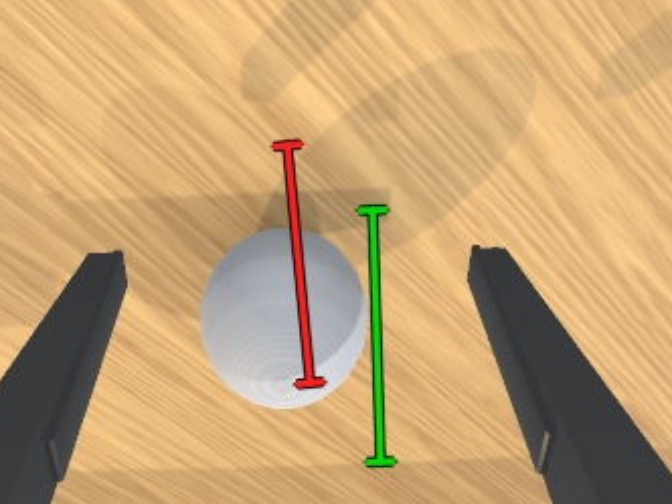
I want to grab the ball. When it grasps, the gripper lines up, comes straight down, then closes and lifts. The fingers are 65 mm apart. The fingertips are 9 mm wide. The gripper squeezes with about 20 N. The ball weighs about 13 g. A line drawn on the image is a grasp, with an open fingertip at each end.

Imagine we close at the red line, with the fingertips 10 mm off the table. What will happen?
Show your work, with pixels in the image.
Open fingertips: [287, 145] and [310, 383]
Way in: clear.
The fingers overlap it by 24 mm from their tips.
Width at the pads: 33 mm
Once gripped, the pads press on it head-on.
Weight: about 13 g
Center of mass: [284, 313], 4 mm horizontally from the middle of where it's gripped
The pads can hold that.
Answer: It's held firmly, and lifts cleanly.
